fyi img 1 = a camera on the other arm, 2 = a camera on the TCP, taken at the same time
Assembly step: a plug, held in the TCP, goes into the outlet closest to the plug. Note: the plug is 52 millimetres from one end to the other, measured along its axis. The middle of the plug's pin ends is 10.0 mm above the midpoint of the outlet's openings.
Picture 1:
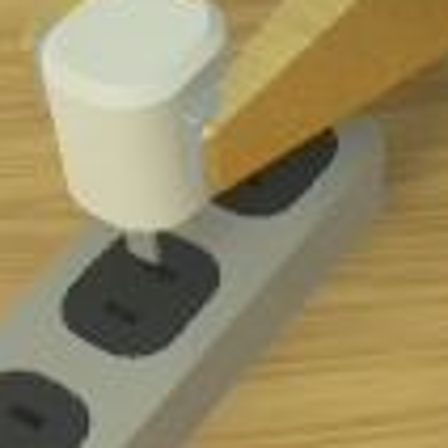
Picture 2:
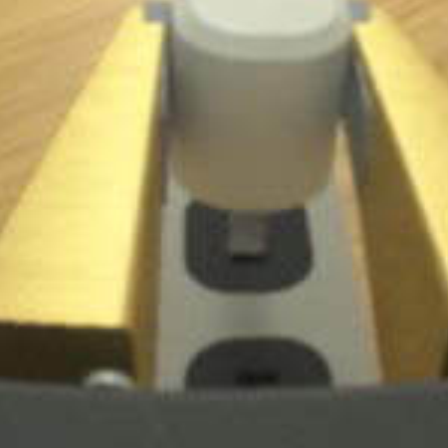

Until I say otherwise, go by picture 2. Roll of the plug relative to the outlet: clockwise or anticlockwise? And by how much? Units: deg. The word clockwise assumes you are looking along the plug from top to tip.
clockwise, 1°
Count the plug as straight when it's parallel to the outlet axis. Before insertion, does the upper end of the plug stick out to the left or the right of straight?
right
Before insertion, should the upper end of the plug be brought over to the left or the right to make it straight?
left
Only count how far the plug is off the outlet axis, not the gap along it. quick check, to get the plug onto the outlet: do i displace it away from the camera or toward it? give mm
away from the camera, 8 mm
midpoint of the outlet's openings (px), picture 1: x=141, y=291
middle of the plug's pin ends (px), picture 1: x=164, y=235
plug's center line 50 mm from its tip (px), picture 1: x=132, y=40
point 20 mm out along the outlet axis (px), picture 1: x=131, y=224
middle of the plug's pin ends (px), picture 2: x=244, y=228
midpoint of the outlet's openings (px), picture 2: x=247, y=236
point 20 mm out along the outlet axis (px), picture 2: x=249, y=162
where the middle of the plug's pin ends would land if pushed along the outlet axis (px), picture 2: x=243, y=263
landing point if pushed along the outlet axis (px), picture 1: x=168, y=268
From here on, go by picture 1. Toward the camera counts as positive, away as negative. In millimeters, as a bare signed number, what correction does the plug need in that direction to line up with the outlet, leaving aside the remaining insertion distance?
5
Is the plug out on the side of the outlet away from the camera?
Yes
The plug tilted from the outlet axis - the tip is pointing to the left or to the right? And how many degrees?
right, 2°
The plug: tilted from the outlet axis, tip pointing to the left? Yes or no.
no
